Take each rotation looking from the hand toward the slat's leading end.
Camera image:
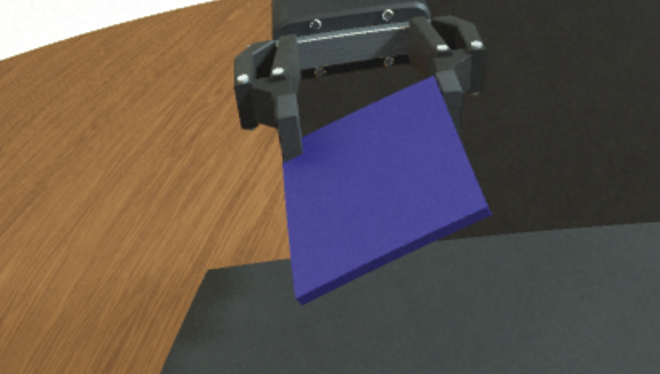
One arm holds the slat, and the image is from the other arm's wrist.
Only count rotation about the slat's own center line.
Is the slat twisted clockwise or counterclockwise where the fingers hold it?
clockwise
